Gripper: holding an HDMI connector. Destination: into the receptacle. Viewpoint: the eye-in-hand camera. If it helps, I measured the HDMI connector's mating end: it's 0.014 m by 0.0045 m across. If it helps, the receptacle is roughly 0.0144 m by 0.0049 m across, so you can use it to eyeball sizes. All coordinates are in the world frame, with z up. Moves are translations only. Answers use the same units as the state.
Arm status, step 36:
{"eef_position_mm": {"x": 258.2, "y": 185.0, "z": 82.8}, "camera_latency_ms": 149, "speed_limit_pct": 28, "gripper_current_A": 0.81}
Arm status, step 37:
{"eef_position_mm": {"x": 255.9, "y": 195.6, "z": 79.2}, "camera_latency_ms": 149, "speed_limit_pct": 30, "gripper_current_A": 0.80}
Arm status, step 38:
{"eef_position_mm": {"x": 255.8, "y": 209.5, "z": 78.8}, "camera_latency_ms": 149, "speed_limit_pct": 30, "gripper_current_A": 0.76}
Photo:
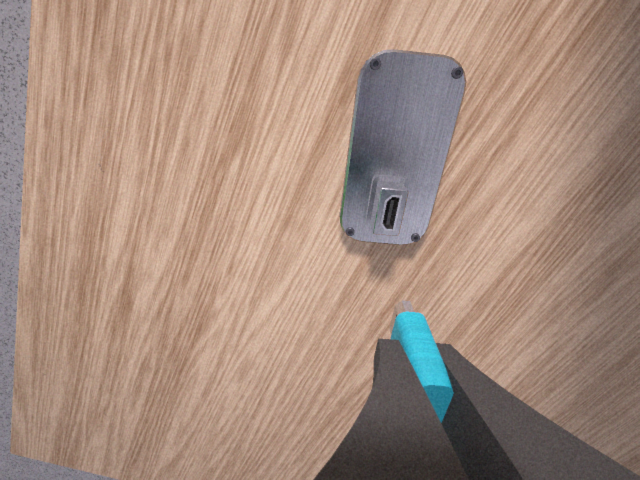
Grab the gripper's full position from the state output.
{"x": 255.8, "y": 209.5, "z": 78.8}

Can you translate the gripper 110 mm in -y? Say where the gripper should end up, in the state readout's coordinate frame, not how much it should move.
{"x": 255.8, "y": 99.5, "z": 78.8}
